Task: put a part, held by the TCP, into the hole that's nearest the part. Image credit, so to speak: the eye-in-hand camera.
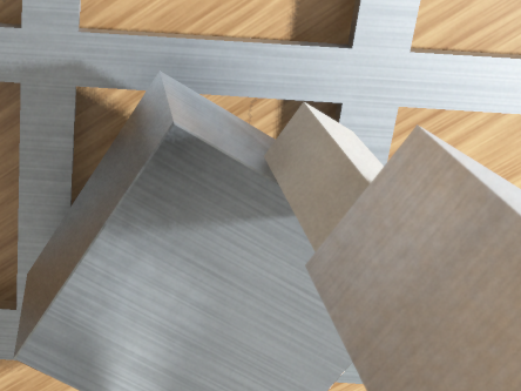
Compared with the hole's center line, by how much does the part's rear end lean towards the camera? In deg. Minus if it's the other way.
-1
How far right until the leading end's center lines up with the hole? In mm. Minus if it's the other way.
1
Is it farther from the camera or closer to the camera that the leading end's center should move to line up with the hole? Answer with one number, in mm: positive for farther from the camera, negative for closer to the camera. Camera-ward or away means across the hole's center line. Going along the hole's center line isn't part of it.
0
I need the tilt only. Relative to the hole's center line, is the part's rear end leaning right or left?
Right
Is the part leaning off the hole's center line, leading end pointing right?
No
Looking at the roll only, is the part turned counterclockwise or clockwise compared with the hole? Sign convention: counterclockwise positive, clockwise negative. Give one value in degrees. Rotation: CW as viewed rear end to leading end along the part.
-28
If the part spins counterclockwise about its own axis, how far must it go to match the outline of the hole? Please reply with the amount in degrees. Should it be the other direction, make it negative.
28
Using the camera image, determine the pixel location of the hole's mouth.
(195, 214)
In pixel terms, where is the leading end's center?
(197, 235)
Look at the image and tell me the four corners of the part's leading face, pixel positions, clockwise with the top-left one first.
(159, 70), (373, 197), (228, 377), (27, 273)
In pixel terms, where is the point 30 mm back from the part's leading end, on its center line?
(215, 310)
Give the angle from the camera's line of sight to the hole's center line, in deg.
26 degrees
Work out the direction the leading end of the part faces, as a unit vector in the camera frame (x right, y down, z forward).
[0.00, -0.37, 0.93]
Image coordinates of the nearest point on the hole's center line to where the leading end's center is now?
(199, 236)
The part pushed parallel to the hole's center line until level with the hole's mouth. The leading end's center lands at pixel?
(193, 214)
